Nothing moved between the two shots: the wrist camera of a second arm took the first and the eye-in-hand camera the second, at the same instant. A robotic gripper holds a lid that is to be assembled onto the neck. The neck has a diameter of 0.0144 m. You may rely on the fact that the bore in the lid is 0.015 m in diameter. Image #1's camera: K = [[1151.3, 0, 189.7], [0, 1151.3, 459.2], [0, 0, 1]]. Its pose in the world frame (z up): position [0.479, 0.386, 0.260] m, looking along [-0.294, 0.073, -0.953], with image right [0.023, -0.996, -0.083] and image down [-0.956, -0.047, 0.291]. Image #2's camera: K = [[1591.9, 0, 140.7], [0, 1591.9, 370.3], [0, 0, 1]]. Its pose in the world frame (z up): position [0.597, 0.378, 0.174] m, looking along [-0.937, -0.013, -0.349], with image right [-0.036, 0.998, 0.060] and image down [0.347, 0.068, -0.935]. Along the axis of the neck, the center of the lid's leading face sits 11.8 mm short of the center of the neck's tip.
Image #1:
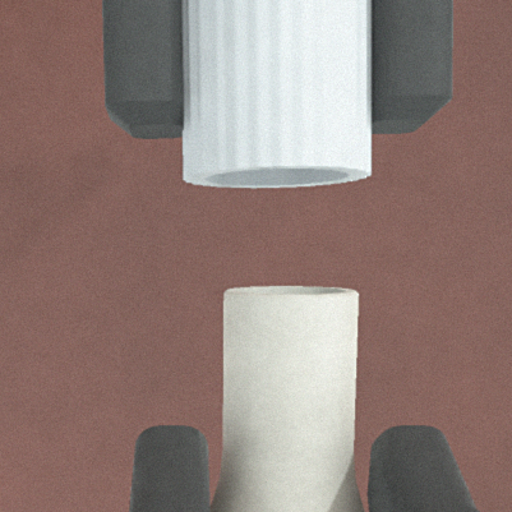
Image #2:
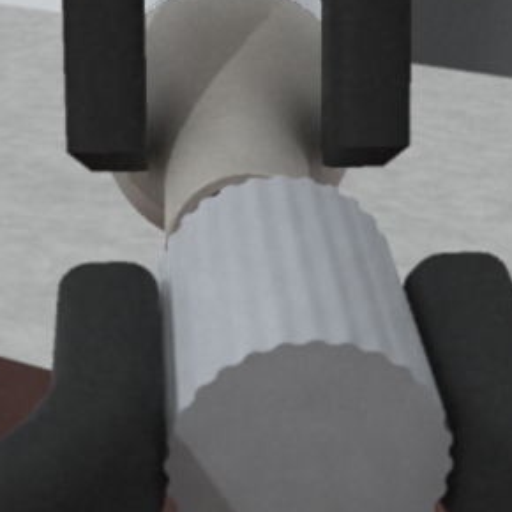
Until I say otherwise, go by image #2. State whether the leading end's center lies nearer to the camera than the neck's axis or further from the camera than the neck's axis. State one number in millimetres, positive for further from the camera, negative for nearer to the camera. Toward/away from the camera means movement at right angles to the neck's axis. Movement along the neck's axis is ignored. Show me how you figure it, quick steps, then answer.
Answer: Image #2: leading end at [275, 284], neck at [246, 248]
Image #1: leading end at [276, 177], neck at [290, 290]
Let g be the gap along the axis, d the offset away from image #2's camera, and s the offset to the right in image #2
s ≈ 2.0 mm
In image #2 it looks 3.3 mm out along the axis: 0.36 g + 0.93 d - 0.02 s = 3.3
In image #1 it looks 11.6 mm out along the axis: 1.0 g + 0.07 d - 0.02 s = 11.6
Solving: g = 11.7 mm, d = -0.9 mm
Answer: -0.9

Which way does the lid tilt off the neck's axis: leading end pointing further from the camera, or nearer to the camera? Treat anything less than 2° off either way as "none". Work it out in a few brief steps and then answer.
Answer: If it were straight, the lid would be seen about 22° from end-on
It's seen about 28° from end-on
Its rear end leans 28 - 22 = 6° further from the camera, so its leading end points nearer to the camera
Answer: Nearer
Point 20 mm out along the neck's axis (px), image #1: [294, 96]
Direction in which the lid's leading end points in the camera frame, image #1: [0.02, 0.99, 0.12]
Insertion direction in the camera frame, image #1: [0.00, 0.98, 0.21]
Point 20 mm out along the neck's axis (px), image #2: [258, 339]
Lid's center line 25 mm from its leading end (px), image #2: [305, 450]
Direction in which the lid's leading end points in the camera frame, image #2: [-0.01, -0.50, 0.86]
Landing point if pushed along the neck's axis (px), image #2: [266, 235]
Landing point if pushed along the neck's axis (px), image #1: [274, 291]

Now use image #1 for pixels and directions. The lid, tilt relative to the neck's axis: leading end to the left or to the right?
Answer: Right

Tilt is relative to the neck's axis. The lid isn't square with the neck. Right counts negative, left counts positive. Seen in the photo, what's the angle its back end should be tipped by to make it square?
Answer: -2°

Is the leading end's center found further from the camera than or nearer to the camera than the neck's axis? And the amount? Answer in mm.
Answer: Nearer, 1.4 mm

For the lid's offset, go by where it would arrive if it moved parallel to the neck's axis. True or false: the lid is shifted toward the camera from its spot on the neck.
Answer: True
